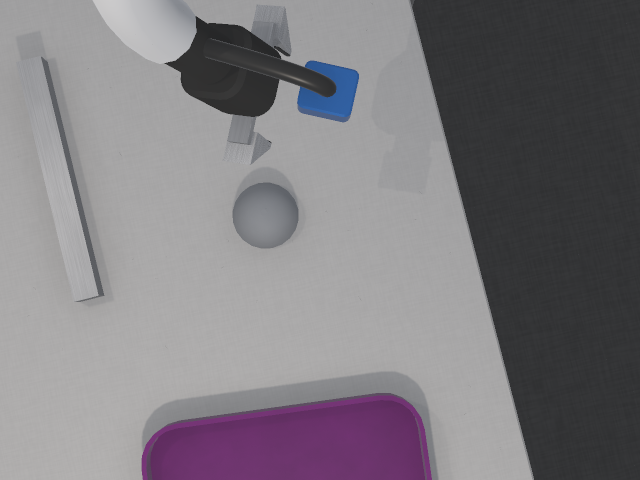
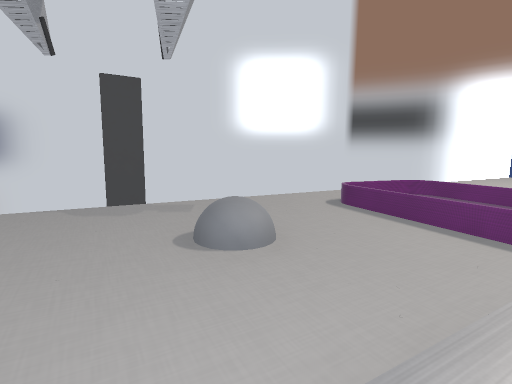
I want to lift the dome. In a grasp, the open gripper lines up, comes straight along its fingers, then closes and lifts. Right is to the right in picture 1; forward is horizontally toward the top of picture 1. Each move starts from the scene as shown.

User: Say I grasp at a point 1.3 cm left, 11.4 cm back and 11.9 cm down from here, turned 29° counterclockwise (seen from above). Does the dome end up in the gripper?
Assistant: No.

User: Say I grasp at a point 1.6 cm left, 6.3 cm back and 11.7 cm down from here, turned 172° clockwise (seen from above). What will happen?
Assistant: A finger hits the dome on the way in.

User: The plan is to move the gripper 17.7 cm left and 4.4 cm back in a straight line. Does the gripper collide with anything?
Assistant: No
